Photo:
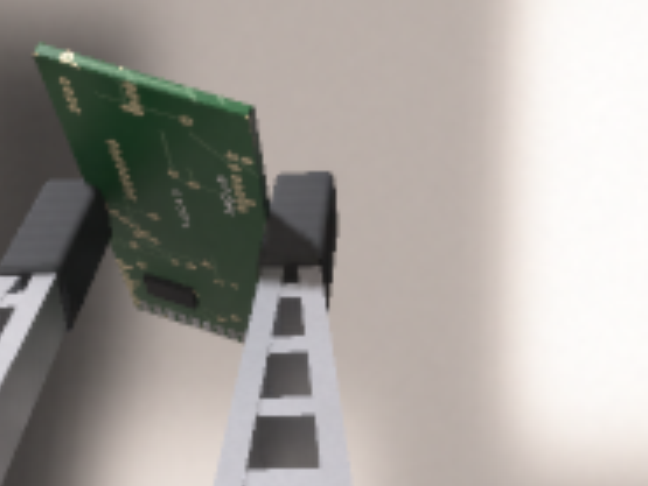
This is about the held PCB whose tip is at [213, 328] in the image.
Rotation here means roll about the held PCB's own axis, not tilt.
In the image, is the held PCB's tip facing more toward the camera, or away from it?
Away

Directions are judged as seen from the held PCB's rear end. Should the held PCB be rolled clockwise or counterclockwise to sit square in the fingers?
Counterclockwise

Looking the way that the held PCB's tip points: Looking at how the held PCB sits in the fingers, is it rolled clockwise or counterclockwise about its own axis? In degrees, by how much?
Clockwise, 19°
